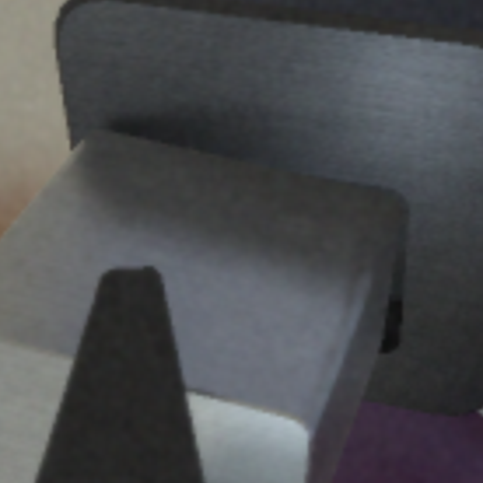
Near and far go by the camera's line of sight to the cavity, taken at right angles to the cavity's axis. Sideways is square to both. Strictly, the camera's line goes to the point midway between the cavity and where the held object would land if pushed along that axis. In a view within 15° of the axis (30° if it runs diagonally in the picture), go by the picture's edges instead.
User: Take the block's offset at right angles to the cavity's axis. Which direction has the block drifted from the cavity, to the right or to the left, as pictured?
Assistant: It has drifted to the left.

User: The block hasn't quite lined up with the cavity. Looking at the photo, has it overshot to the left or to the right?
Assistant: It has overshot to the left.

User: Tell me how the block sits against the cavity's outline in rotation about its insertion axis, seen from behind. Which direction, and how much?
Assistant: Clockwise, 4 degrees

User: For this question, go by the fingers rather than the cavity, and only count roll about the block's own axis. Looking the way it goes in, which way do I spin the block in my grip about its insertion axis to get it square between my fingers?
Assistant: Counterclockwise

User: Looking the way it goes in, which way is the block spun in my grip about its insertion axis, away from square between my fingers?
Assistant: Clockwise

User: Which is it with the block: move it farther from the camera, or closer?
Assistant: Move it farther from the camera, 2.9 mm.
